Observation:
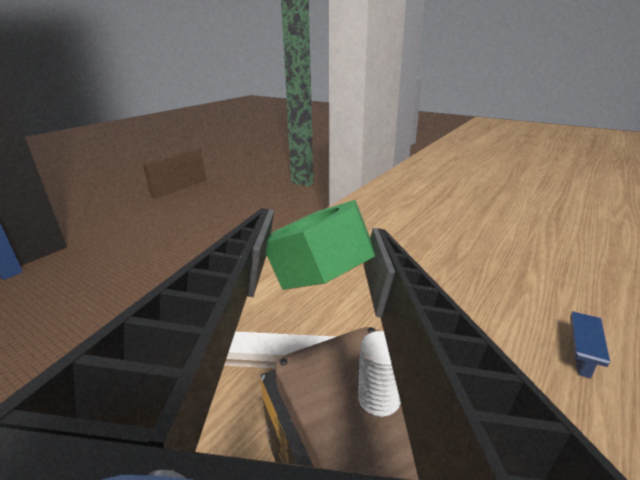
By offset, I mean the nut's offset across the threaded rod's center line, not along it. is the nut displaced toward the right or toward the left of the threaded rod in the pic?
toward the left
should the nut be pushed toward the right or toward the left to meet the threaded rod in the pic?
toward the right
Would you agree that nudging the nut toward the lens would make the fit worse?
Yes
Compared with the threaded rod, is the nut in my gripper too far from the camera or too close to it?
It's too close to the camera.
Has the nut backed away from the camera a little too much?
No
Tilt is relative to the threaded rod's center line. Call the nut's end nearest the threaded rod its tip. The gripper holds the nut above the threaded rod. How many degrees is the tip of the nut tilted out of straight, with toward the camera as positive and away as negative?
+15°
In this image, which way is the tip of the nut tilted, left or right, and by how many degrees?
Right, 23 degrees
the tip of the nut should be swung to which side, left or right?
left
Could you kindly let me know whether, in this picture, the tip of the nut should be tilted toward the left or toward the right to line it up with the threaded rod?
The tip should be tilted toward the left.
